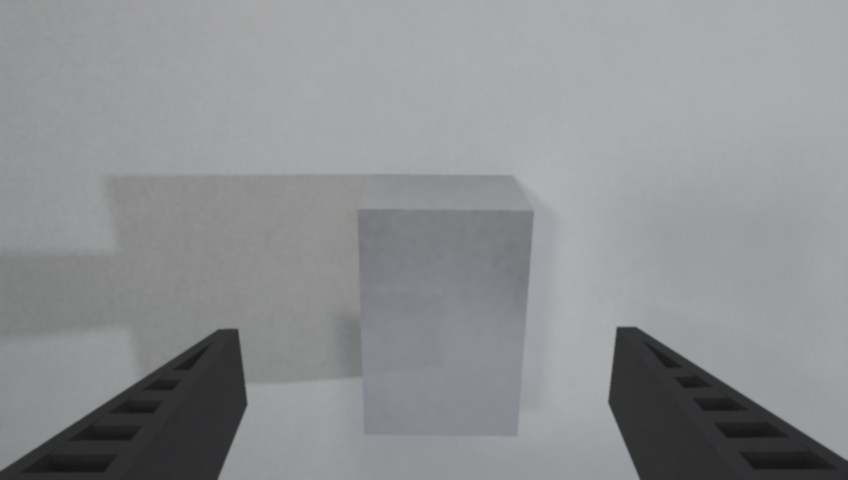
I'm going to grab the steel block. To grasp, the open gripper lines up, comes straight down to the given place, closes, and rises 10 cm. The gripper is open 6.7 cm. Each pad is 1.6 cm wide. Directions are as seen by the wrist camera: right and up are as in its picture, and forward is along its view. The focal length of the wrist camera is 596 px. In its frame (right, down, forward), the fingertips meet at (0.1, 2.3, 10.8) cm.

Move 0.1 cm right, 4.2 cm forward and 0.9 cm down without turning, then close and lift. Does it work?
Yes.

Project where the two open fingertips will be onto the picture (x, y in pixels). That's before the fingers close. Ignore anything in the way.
(298, 367) and (565, 366)

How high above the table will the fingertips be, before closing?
0.8 cm

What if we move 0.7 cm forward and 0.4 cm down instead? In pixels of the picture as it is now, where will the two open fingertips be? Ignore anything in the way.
(252, 379) and (599, 377)

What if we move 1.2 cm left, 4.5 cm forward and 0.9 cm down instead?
(249, 365) and (509, 364)
